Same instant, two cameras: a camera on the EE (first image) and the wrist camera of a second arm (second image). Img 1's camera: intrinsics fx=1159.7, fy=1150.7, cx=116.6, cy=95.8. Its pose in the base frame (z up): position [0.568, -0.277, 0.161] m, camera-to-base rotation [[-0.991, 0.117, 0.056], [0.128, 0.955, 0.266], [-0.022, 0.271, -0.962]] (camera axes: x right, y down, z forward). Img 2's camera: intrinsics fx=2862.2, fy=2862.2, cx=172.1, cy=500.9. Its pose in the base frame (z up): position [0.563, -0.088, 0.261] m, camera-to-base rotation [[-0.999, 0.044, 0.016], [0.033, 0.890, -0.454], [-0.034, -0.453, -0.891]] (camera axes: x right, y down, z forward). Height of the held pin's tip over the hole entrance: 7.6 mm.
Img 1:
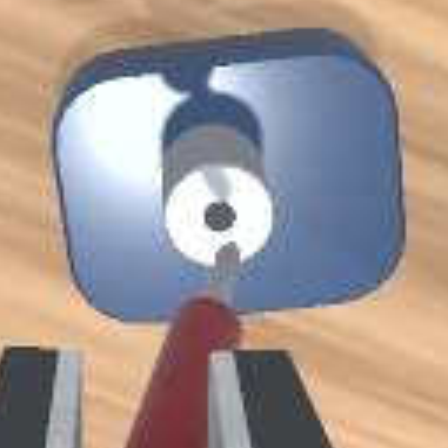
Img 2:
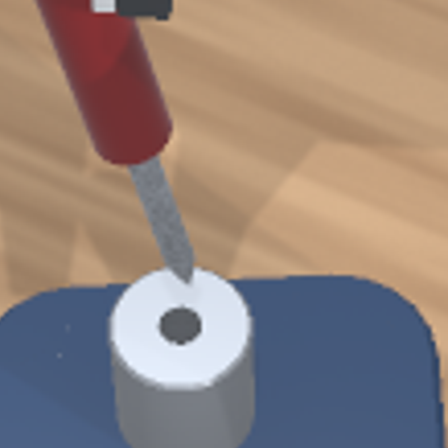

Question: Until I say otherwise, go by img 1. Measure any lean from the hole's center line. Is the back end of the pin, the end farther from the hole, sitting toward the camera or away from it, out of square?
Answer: Toward the camera

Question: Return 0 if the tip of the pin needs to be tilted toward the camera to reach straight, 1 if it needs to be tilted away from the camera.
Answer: 0
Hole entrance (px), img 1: (219, 216)

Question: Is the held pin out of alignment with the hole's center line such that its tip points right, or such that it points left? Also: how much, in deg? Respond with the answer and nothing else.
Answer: 10° right
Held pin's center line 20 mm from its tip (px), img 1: (211, 315)
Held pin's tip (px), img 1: (232, 241)

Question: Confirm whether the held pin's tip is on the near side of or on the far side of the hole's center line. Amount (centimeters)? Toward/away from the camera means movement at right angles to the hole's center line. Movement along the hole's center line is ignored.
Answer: 0.02 cm to the far side

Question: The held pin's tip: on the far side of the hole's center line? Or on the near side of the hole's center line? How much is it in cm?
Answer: 0.02 cm to the far side
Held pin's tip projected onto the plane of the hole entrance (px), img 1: (228, 216)
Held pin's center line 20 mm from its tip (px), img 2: (141, 156)
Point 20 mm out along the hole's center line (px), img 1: (231, 287)
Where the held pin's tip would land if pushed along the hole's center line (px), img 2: (191, 326)

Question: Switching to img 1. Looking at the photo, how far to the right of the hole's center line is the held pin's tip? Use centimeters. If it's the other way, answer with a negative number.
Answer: 0.10

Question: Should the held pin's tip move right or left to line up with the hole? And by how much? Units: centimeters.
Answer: 0.10 cm left
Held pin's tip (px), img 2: (189, 283)
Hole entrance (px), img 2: (180, 325)
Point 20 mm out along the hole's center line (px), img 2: (173, 209)
